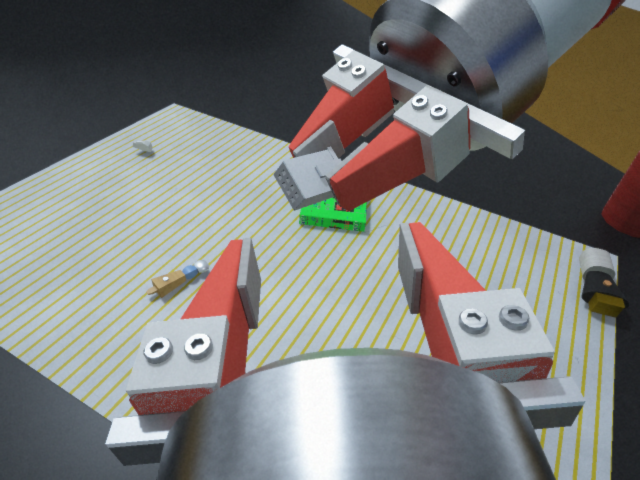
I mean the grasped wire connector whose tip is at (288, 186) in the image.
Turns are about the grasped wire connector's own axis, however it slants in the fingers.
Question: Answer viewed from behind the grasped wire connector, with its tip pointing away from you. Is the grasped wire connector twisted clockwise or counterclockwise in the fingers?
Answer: counterclockwise

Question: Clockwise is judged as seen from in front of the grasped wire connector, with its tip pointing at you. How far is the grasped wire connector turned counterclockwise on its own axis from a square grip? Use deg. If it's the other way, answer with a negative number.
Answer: -31

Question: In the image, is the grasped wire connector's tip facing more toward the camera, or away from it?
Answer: toward

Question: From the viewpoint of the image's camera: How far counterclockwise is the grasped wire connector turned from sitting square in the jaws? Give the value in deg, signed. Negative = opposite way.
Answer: -31
